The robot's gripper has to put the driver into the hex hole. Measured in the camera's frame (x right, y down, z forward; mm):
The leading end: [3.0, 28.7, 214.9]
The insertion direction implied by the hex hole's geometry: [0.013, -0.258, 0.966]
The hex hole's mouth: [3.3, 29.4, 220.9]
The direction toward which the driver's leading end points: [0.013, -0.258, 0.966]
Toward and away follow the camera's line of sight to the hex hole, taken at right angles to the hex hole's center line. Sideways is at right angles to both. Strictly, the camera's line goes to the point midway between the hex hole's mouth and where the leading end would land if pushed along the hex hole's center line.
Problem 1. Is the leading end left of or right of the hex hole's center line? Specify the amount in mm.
0.3 mm left
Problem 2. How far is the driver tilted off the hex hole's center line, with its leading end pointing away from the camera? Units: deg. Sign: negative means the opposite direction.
0
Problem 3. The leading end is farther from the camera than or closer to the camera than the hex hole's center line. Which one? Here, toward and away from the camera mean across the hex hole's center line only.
Closer
